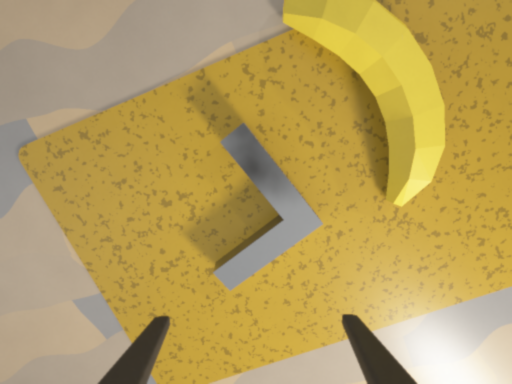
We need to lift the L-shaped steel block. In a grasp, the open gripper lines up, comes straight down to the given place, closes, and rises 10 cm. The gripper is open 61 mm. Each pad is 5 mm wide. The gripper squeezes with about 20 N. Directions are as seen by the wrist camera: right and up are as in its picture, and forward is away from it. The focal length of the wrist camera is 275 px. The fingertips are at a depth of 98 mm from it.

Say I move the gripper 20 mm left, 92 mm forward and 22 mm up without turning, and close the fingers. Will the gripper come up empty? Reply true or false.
true

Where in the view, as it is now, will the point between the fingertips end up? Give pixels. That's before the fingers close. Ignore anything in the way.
(227, 225)

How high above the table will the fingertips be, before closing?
6 mm
